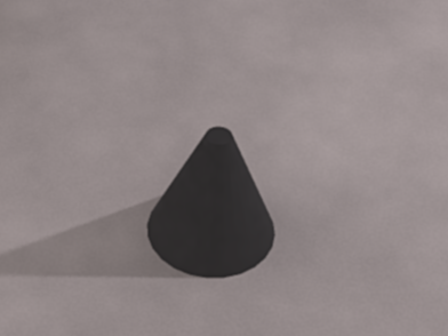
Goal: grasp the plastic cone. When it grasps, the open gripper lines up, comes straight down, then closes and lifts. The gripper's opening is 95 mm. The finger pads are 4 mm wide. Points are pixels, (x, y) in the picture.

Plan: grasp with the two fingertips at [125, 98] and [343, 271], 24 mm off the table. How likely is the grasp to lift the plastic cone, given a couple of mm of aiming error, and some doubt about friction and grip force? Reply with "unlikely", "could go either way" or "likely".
likely
